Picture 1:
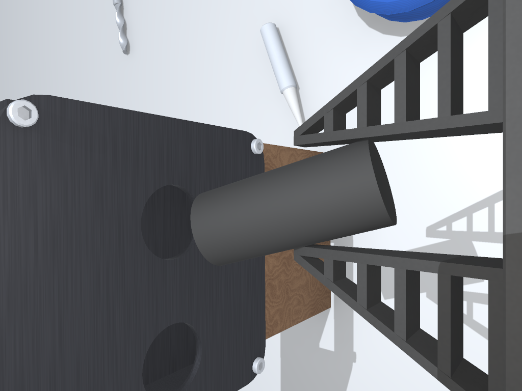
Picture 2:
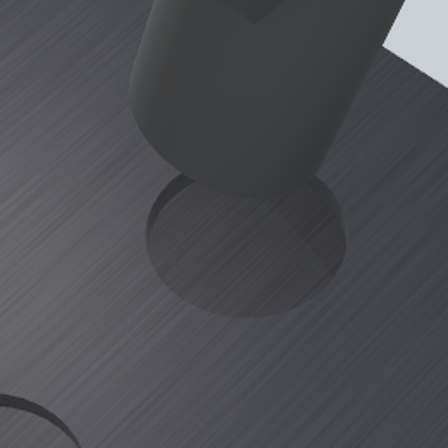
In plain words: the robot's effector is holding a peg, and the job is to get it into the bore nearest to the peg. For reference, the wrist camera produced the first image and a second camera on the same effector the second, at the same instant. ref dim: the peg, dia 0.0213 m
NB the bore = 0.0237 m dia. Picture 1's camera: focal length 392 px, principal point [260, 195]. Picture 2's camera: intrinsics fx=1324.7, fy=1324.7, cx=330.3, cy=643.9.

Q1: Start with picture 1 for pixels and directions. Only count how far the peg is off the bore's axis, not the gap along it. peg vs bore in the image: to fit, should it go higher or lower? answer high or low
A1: high

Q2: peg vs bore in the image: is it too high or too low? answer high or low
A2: low

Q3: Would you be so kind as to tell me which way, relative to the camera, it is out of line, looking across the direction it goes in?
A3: Toward the camera

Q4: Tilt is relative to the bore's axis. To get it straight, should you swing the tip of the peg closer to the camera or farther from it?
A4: farther

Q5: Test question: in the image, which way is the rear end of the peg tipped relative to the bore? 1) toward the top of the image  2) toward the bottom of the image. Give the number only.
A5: 1

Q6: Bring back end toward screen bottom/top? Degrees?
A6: Toward screen bottom, 17°

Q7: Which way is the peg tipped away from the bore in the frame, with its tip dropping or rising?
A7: dropping
